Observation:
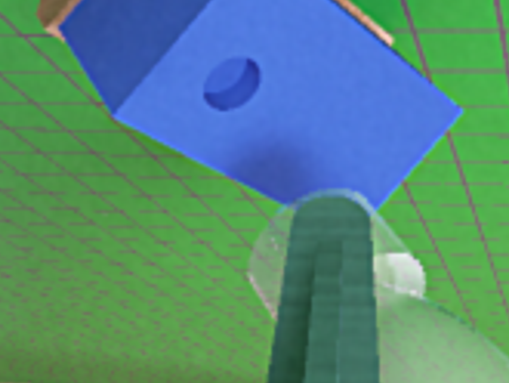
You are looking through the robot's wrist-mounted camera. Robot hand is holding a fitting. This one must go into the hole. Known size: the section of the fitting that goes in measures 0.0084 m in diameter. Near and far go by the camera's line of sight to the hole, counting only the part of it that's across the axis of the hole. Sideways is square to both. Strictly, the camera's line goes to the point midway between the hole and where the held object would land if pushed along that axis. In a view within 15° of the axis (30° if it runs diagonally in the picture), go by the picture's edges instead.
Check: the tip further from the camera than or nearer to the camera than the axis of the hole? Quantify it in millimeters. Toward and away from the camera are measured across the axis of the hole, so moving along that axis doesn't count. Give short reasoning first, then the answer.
Tip at [294, 221], hole at [232, 84]
Gap along the axis ≈ 22.8 mm
Pushed straight in, it lands at [225, 131]
Its miss has a component of 32.9 px further from the camera
Scale that way ≈ 4.8 px/mm
Offset = 32.9 / 4.8 = 6.9 mm
Answer: Further, 6.9 mm

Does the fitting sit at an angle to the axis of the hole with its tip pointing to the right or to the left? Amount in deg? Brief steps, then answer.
Tip at [294, 221]
20 mm back along its center line: [368, 320]
If it were straight, that would be at [369, 319]
The difference has a component of 1.7 px to the left
At about 8.14 px/mm, that's 1.7 / 8.14 = 0.2 mm
Its tail end leans asin(0.2 / 20) = 1° that way, so its tip points to the right
Answer: Right, 1°
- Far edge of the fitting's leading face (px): [305, 234]
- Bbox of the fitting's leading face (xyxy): [268, 198, 319, 243]
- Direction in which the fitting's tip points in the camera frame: [-0.52, -0.51, 0.68]
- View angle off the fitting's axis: 51°
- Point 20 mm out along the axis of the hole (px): [294, 159]
